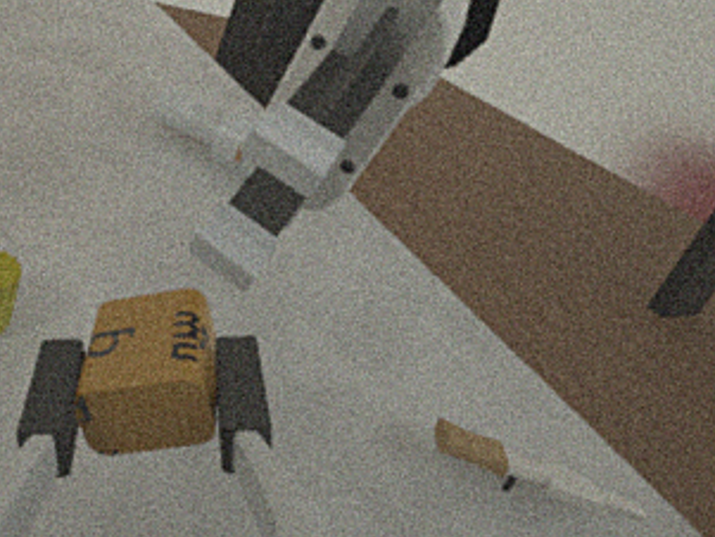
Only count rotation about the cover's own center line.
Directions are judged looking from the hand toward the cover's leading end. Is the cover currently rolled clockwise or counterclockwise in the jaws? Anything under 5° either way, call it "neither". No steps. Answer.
counterclockwise

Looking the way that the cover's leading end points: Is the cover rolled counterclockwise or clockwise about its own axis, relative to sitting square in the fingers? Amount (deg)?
counterclockwise, 13°

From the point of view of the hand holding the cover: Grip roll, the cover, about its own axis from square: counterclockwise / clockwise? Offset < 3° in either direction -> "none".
counterclockwise

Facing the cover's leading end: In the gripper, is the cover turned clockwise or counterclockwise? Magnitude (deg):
clockwise, 13°

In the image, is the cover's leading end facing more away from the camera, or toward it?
away
